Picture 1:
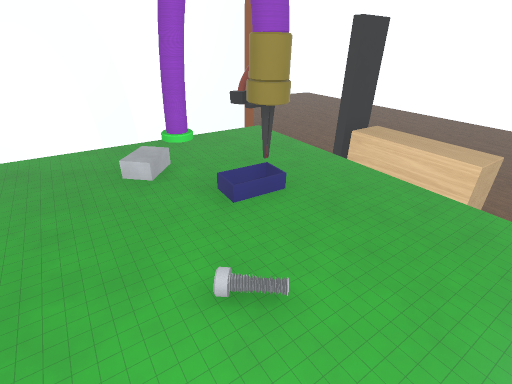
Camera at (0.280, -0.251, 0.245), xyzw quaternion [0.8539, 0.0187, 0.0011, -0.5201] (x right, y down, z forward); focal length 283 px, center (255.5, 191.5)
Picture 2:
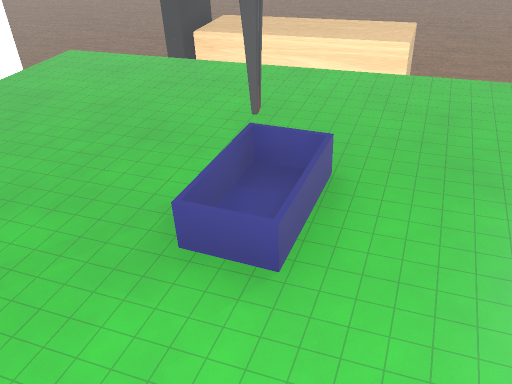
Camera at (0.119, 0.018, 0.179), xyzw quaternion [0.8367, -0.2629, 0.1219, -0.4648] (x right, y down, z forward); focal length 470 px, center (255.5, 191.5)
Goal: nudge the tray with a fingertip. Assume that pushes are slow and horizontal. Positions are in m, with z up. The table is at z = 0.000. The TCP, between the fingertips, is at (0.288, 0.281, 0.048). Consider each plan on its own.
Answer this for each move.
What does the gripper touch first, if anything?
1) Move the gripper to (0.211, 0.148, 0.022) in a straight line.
The tray
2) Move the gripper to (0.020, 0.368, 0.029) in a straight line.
The steel block
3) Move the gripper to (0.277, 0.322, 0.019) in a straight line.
Nothing
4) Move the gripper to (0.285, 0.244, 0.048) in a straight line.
Nothing
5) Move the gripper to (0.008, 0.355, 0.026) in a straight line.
The steel block
